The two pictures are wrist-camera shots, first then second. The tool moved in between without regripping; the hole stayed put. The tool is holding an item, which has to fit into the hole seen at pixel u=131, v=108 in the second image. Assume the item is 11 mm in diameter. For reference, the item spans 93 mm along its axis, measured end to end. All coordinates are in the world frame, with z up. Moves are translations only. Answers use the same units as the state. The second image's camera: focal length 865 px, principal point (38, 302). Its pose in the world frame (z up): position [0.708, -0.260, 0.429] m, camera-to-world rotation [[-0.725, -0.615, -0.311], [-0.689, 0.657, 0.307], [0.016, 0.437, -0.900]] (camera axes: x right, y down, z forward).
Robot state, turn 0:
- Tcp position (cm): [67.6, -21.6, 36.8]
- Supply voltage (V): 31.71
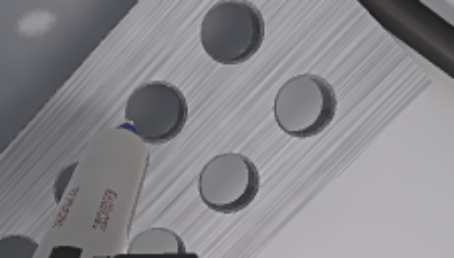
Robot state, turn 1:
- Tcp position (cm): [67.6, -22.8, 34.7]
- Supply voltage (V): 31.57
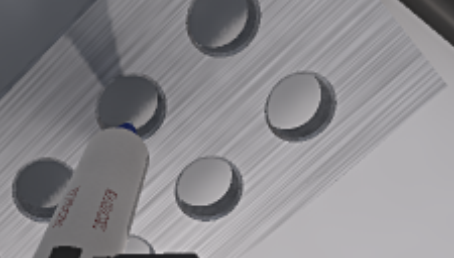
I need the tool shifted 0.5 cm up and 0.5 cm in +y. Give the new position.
[67.6, -22.3, 35.2]
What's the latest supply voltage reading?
31.57 V
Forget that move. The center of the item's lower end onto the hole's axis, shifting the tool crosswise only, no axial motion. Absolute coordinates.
[67.8, -23.0, 34.7]
